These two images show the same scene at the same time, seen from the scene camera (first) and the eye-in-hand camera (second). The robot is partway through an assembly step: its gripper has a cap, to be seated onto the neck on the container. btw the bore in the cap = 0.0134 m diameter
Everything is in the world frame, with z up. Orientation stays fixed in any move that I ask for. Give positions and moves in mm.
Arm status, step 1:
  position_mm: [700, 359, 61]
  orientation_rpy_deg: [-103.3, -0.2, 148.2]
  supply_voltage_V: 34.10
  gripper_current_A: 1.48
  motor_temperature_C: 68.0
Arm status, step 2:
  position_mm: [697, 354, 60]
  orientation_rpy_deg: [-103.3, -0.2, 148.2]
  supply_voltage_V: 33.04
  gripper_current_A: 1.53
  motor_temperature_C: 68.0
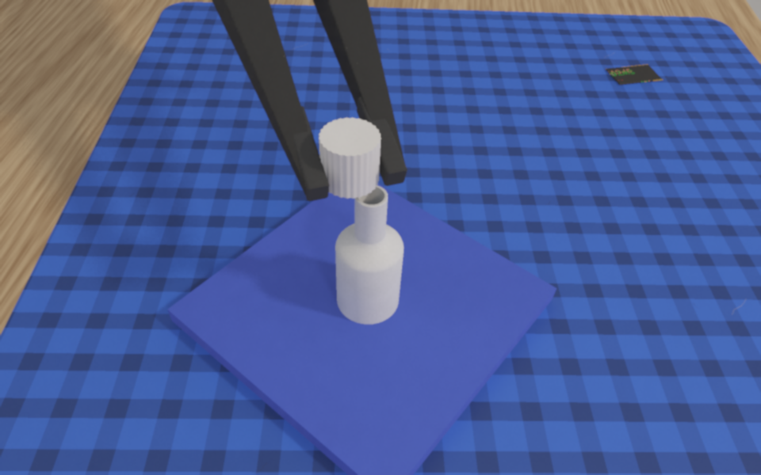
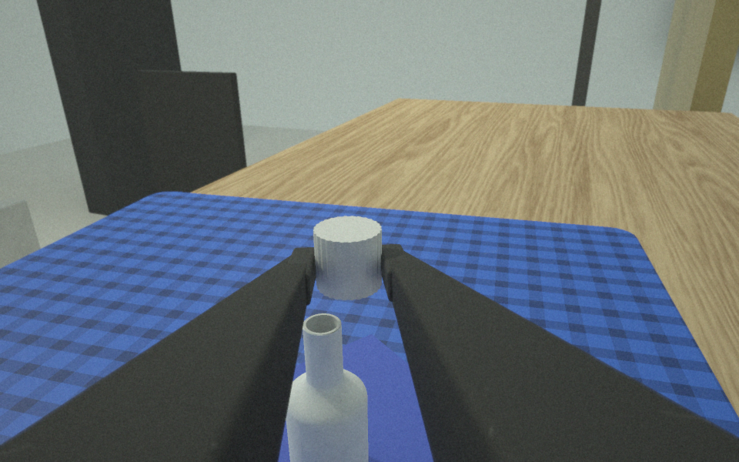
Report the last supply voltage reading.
33.04 V
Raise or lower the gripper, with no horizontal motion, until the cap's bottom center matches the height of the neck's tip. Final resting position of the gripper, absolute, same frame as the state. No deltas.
[697, 354, 48]
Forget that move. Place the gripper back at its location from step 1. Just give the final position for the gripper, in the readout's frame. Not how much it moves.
[700, 359, 61]
